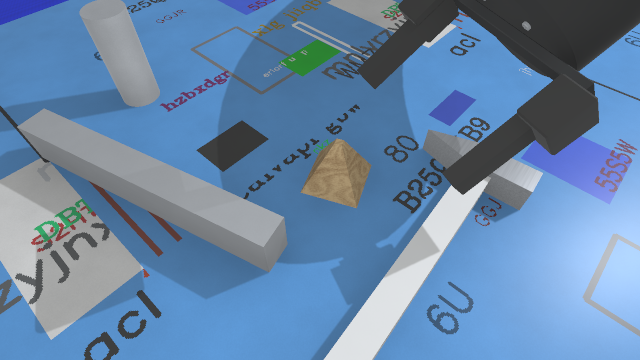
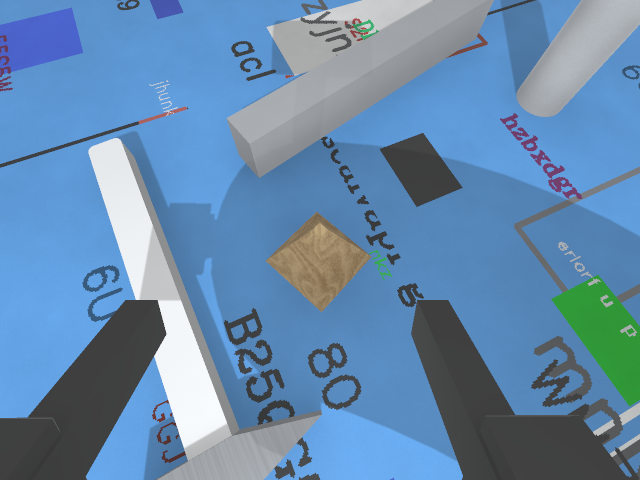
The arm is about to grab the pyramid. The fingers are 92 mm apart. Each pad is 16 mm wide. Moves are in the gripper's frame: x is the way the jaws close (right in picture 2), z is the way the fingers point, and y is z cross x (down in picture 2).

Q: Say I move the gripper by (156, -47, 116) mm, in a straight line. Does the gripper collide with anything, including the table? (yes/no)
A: yes

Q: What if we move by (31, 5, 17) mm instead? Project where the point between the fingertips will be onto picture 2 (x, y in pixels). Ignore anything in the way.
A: (365, 299)

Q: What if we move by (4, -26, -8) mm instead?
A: (297, 266)

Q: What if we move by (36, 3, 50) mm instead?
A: (367, 255)

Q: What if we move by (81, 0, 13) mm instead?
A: (490, 295)

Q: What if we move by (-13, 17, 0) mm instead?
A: (258, 350)

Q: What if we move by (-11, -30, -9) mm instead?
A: (245, 258)

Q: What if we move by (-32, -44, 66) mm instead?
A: (229, 155)
